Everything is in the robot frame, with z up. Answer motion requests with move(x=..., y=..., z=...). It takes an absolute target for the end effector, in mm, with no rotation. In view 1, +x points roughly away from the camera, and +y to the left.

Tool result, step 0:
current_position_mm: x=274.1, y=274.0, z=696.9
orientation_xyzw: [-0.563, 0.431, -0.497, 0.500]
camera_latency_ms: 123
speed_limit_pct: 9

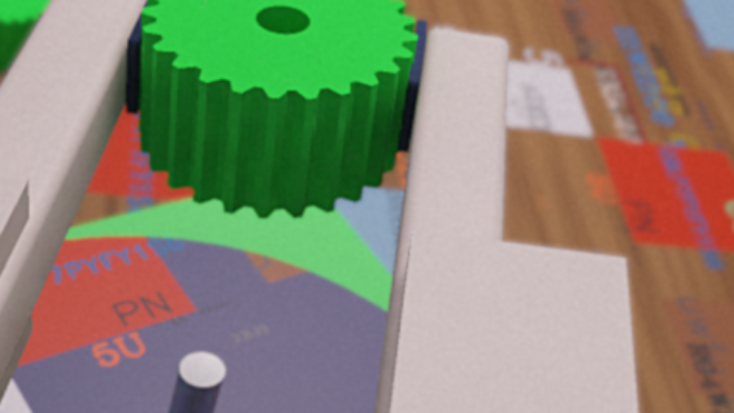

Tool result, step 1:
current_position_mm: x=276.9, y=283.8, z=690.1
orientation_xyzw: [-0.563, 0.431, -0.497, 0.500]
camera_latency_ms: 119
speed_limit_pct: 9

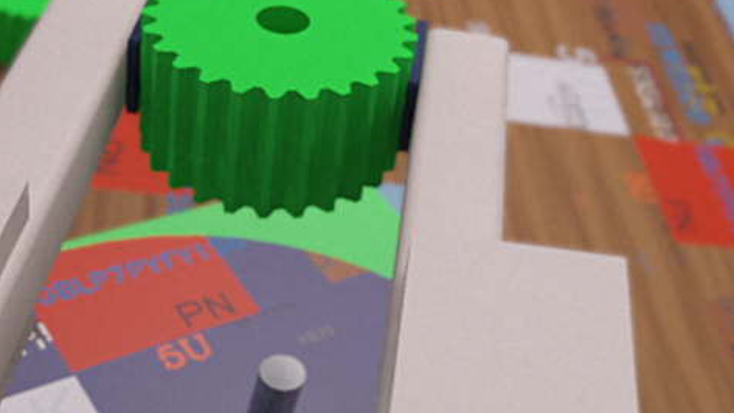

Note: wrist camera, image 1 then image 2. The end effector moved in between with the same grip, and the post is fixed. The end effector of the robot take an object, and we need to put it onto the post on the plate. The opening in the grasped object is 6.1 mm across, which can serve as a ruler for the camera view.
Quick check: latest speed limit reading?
9%

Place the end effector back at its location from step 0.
move(x=274.1, y=274.0, z=696.9)
